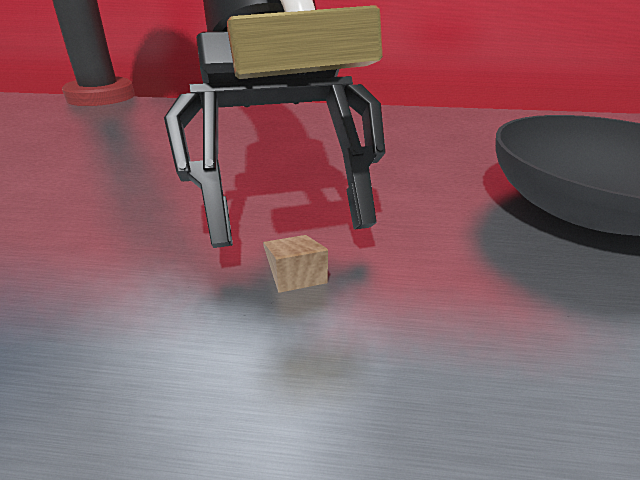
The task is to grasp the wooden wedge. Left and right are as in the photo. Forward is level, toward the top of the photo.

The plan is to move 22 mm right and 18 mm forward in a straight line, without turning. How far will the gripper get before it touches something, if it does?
All the way
